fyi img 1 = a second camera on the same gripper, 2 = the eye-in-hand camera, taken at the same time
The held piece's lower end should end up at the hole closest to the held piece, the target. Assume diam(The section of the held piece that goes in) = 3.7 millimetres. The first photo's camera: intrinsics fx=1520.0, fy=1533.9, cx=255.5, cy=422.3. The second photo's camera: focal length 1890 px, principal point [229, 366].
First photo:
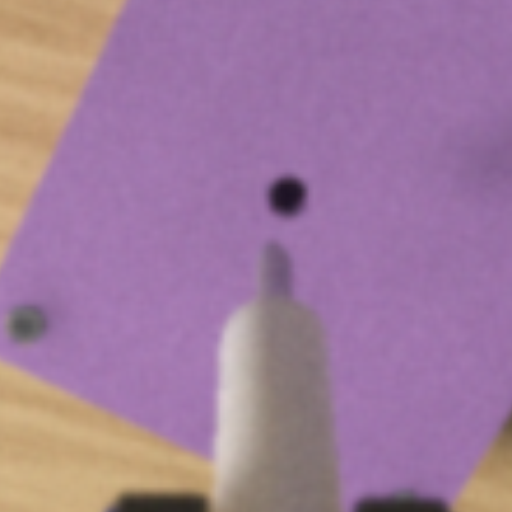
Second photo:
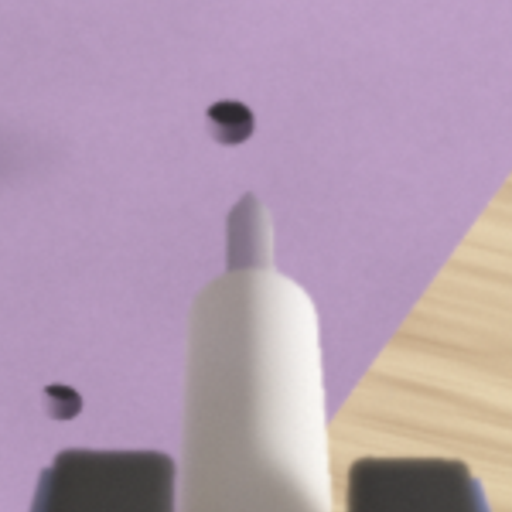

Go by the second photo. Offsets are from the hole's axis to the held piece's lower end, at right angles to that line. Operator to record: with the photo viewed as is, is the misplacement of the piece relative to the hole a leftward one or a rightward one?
Rightward
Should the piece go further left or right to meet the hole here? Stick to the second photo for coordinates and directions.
left
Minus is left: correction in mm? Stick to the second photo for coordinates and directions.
-2 mm
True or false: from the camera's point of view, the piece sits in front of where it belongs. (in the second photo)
True
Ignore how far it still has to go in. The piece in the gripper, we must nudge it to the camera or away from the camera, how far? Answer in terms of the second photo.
Away from the camera, 1 mm.
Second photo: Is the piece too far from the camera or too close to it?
Too close to the camera, by 1 mm.
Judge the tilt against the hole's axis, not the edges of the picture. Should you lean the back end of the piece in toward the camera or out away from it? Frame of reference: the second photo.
away
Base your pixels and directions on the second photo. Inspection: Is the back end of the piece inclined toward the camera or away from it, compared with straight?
The back end is inclined 8° toward the camera.
